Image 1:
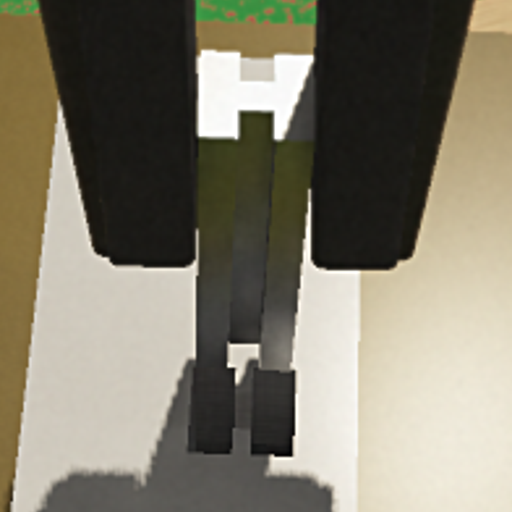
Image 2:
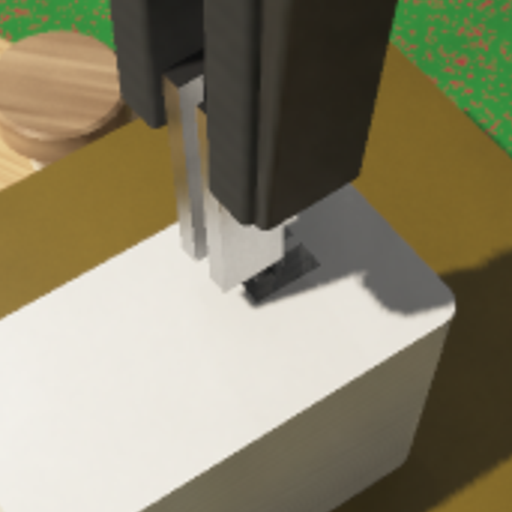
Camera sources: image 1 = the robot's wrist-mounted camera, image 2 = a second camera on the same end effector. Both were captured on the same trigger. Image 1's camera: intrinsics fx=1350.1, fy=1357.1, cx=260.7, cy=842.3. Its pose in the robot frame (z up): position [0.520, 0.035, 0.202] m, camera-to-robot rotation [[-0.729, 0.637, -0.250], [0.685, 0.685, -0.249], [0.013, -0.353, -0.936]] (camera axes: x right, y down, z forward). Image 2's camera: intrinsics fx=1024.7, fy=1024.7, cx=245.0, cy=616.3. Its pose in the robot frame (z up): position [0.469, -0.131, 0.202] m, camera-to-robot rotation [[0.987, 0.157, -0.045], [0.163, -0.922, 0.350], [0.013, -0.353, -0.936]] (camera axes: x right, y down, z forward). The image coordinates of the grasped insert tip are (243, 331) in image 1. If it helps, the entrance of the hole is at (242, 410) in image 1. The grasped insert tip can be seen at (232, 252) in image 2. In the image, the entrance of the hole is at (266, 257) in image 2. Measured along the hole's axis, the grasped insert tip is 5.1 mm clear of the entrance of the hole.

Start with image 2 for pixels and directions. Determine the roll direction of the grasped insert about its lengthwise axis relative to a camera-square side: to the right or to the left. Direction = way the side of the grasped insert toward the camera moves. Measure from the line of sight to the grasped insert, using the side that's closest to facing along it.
right
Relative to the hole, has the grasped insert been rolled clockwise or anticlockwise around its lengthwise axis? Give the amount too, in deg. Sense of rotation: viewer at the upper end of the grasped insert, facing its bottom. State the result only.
anticlockwise, 2 degrees
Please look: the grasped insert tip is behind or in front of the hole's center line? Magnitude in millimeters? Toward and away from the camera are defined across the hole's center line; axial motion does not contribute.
in front, 3.6 mm
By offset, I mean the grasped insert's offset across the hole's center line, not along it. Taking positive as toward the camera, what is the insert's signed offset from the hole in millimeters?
+3.6 mm
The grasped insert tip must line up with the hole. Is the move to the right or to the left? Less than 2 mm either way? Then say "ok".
right
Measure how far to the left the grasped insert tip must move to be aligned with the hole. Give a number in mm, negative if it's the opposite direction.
-4.7
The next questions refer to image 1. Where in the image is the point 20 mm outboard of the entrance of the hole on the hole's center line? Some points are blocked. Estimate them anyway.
(242, 268)
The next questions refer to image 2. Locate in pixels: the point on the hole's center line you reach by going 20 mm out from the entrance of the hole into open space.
(271, 146)
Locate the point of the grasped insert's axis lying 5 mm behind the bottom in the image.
(230, 225)
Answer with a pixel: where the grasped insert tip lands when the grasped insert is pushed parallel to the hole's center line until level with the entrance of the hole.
(232, 277)
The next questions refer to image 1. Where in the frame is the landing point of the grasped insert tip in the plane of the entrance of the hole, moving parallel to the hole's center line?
(243, 364)
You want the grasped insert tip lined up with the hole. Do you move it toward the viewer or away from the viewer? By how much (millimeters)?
toward, 6.0 mm
